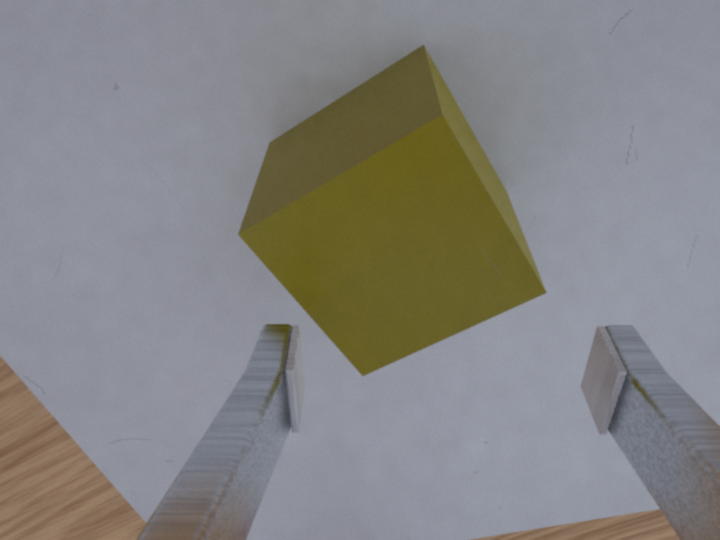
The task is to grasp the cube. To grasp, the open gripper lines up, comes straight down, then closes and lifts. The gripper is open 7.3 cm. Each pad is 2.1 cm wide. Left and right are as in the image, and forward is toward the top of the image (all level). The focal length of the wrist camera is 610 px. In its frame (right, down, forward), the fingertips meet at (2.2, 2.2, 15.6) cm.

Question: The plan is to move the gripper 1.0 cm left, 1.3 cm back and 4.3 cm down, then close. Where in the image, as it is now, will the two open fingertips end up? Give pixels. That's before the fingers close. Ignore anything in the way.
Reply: (286, 294) and (510, 295)

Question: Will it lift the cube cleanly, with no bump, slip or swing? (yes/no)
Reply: no

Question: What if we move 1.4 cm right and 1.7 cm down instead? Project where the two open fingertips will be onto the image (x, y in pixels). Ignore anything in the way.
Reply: (358, 314) and (620, 315)

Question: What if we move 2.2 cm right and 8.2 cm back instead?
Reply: (382, 537) and (602, 539)
